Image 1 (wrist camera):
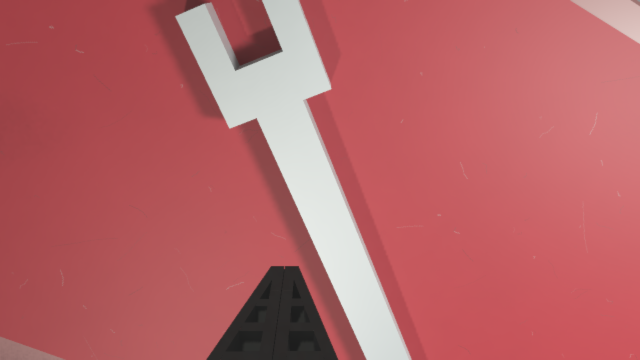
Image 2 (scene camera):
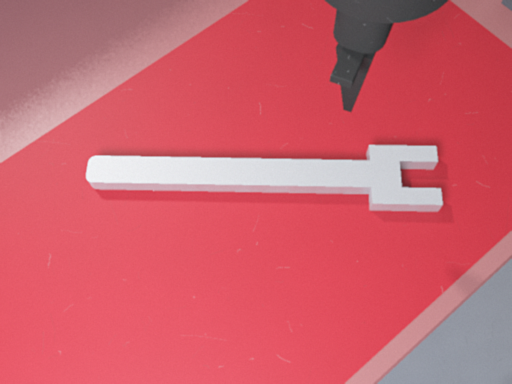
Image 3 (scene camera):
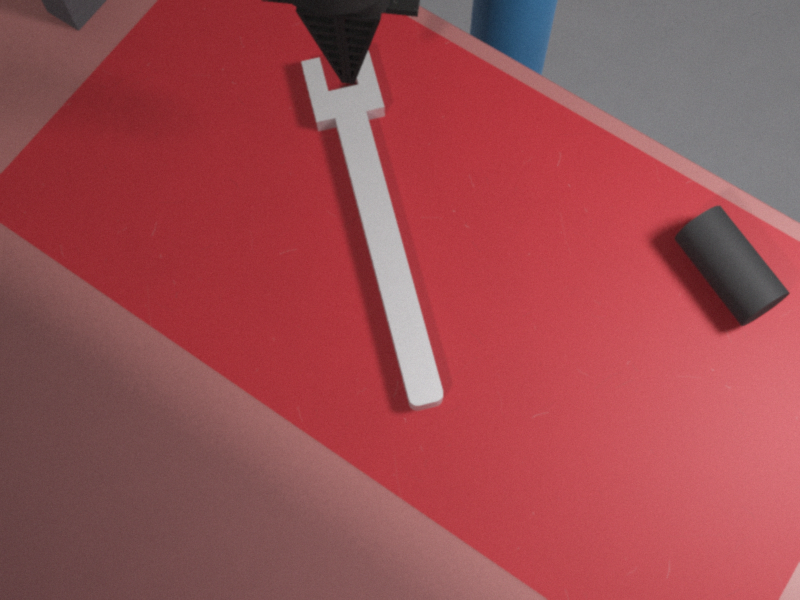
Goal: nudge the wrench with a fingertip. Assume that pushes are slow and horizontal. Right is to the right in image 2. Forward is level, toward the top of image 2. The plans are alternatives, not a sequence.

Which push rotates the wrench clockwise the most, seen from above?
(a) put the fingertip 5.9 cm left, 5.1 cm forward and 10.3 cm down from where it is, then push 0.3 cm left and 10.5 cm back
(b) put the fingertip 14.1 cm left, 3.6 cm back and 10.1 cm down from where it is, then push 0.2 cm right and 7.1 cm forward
(b)
